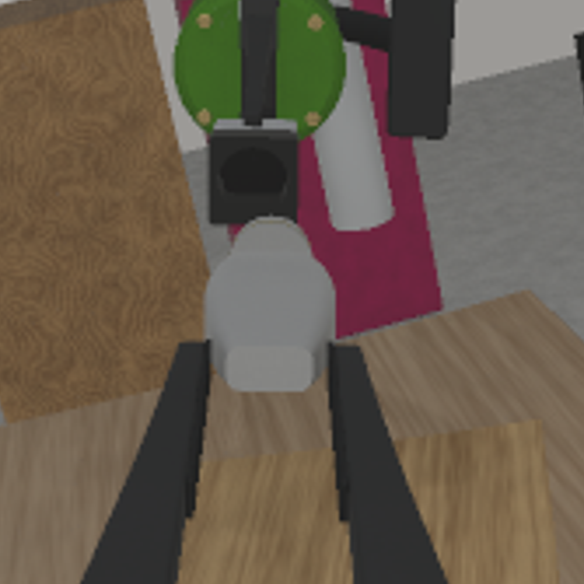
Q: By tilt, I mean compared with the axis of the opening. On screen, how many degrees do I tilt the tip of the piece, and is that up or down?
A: 6°, up
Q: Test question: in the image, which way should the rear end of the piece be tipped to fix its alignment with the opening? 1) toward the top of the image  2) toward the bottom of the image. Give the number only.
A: 2
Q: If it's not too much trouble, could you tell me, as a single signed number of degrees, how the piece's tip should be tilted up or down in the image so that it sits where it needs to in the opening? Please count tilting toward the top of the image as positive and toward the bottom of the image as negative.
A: +6°
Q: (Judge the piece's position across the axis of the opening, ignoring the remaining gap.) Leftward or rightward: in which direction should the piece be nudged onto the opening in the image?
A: Leftward
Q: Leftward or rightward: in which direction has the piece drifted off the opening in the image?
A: Rightward
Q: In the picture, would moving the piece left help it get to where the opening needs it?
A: Yes
